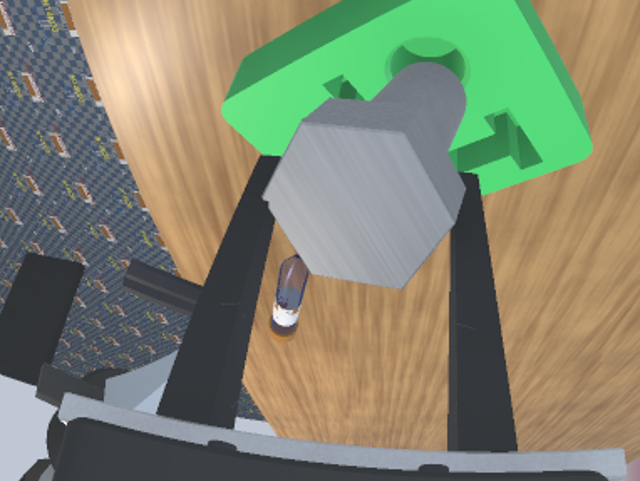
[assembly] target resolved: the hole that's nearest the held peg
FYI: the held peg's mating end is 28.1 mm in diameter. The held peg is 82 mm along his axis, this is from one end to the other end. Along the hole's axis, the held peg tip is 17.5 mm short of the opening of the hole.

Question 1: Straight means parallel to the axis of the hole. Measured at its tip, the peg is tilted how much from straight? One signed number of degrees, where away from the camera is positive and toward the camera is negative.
+24°
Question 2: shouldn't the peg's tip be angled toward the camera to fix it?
yes
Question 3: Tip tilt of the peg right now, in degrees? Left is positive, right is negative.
-11°
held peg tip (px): (427, 100)
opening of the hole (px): (427, 71)
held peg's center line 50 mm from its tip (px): (390, 155)
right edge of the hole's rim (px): (465, 73)
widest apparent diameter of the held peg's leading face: 79 px
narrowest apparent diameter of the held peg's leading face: 74 px
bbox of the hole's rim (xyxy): [389, 41, 465, 99]
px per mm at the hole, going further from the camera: 2.1
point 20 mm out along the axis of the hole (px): (425, 107)
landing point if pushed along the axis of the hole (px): (428, 69)
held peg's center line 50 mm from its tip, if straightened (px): (421, 215)
